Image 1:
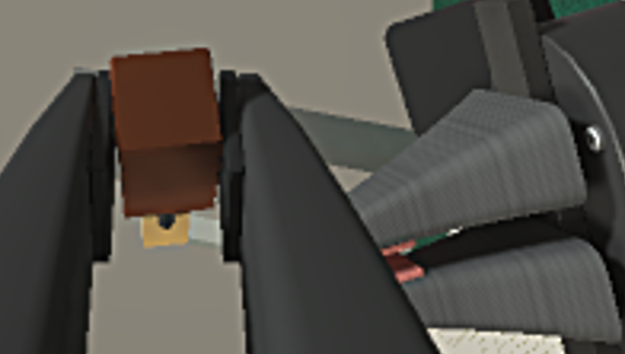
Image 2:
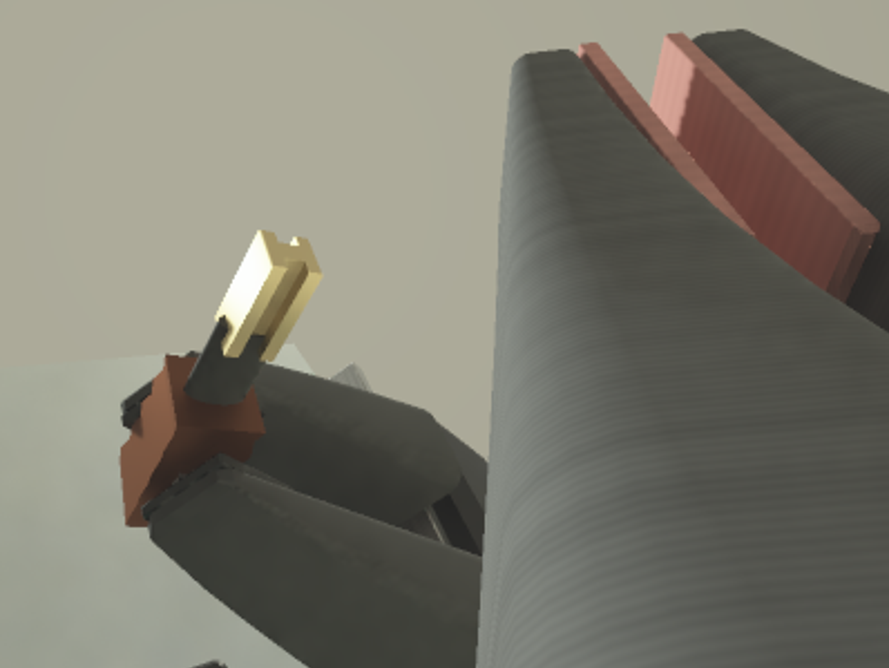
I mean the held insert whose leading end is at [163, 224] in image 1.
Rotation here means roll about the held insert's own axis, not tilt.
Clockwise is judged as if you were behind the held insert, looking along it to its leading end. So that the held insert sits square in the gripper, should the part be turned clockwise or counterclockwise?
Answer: clockwise
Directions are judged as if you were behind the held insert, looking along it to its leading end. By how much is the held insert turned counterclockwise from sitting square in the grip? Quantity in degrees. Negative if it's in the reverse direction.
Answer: 6
